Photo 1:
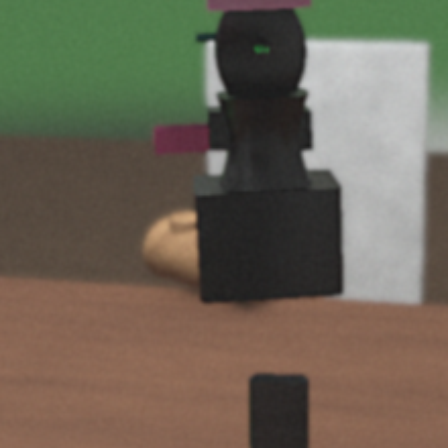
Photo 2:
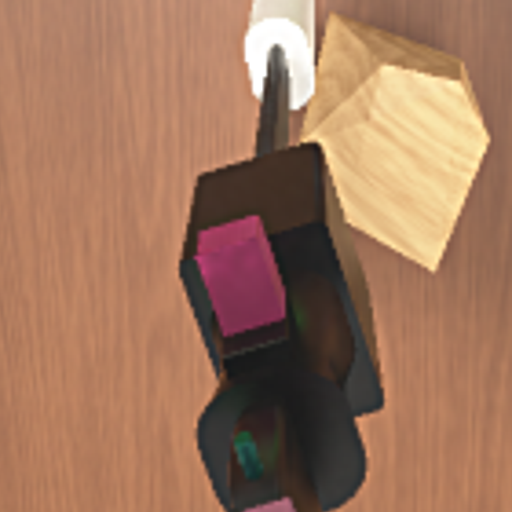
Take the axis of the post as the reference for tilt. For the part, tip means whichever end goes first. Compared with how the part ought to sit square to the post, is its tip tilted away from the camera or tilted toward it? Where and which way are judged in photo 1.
Toward it

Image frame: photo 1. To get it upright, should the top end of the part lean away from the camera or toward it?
toward

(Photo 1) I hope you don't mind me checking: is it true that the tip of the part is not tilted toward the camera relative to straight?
No

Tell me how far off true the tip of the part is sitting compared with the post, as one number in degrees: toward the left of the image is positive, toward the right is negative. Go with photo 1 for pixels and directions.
-2°

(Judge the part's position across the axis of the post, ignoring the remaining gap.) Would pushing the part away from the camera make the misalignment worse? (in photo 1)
Yes

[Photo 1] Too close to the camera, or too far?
Too far.

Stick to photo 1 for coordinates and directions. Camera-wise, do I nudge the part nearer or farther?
nearer

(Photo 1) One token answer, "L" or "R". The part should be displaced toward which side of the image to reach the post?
R

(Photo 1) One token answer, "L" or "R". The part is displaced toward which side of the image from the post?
L
